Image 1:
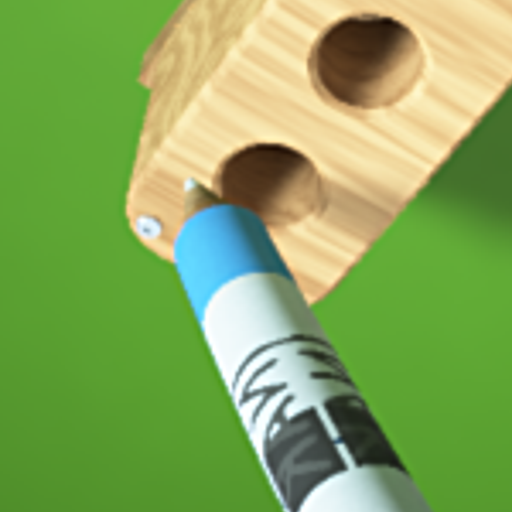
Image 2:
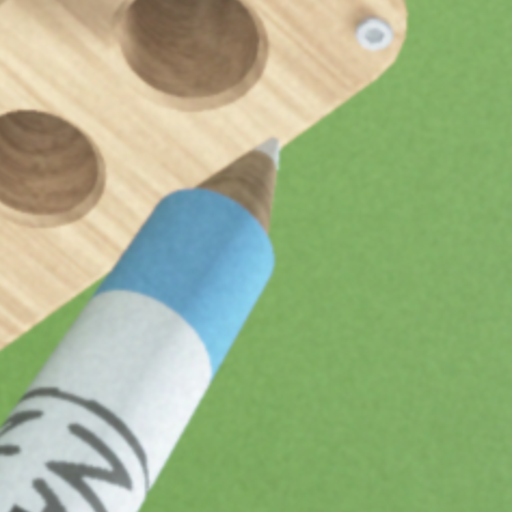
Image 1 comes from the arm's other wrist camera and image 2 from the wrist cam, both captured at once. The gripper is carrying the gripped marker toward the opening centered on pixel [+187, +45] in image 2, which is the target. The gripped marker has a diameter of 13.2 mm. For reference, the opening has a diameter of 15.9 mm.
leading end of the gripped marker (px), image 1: [191, 181]
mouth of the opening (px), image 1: [270, 190]
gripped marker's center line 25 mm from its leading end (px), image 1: [234, 274]
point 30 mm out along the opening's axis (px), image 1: [264, 321]
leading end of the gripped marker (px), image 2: [274, 141]
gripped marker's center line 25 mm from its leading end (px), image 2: [185, 282]
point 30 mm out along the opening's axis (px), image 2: [165, 208]
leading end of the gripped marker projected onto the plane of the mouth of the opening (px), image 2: [275, 109]
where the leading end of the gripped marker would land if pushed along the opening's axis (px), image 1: [195, 156]

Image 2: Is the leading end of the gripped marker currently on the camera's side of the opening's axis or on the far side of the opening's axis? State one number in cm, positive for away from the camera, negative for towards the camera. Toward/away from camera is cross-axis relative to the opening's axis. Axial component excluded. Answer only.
0.75

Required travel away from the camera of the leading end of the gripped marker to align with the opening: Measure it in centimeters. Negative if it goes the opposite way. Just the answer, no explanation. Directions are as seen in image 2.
-0.75

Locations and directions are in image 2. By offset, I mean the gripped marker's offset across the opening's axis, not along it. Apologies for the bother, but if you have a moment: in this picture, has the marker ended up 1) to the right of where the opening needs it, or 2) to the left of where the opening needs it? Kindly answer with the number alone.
1

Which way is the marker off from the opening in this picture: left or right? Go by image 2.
right

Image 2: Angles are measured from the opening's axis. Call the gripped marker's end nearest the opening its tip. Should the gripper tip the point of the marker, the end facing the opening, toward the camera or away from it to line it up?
Away from it

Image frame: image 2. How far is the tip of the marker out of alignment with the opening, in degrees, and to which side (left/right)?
19 degrees, right

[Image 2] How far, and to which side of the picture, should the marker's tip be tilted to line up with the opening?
19° to the left
